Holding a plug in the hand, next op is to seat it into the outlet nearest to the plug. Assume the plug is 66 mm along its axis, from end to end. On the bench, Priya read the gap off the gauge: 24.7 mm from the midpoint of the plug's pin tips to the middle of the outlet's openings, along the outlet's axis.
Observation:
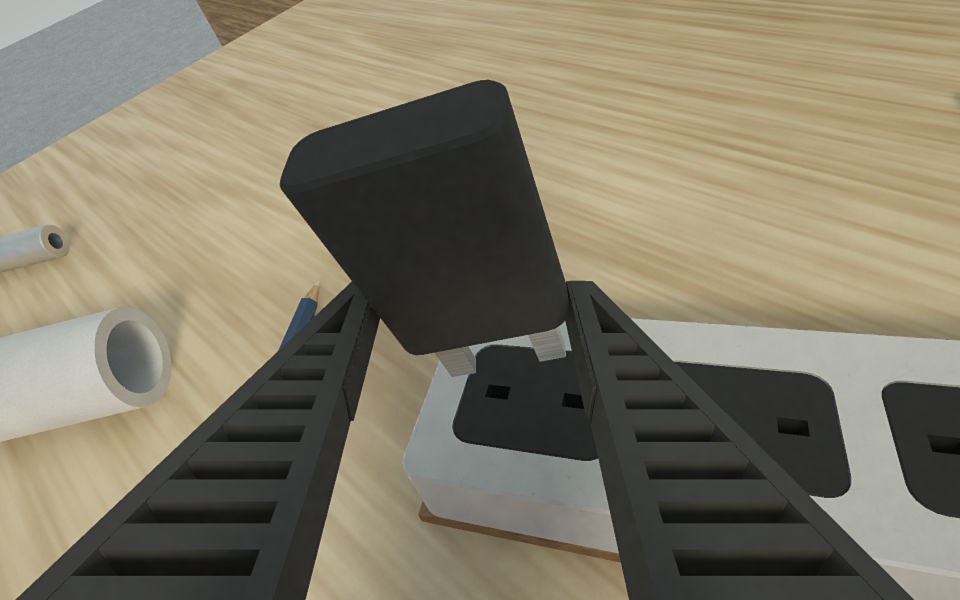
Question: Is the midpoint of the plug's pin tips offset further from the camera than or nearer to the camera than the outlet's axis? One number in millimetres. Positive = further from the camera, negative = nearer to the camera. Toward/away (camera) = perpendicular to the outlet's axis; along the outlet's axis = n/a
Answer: -5.2

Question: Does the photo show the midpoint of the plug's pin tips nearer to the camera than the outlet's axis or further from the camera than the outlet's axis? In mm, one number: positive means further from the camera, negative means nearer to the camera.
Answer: -5.2

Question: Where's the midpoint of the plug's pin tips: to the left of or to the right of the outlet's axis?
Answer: Left

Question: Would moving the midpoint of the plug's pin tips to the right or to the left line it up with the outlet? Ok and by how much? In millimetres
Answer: 5.0 mm right

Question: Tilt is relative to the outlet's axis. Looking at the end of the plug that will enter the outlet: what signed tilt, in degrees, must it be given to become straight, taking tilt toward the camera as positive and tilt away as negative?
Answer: 4°

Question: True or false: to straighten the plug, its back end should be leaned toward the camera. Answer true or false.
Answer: false

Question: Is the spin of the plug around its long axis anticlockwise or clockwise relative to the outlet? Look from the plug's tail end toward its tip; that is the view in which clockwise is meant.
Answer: Anticlockwise

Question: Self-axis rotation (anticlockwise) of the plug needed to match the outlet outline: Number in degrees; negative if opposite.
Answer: -14

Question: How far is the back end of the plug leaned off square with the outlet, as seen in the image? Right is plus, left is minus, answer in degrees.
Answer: -8°

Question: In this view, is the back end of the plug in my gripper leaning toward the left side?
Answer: Yes

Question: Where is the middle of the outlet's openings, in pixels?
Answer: (535, 396)

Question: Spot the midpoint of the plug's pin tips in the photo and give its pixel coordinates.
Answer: (507, 361)

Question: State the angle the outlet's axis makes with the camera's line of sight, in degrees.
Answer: 34

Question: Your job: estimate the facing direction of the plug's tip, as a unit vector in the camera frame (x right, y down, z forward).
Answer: [0.31, 0.61, 0.73]

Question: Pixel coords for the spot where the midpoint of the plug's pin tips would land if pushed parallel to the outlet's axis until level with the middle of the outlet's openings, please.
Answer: (521, 416)

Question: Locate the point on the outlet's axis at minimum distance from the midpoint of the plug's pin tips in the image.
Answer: (524, 340)

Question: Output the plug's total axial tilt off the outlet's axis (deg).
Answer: 9
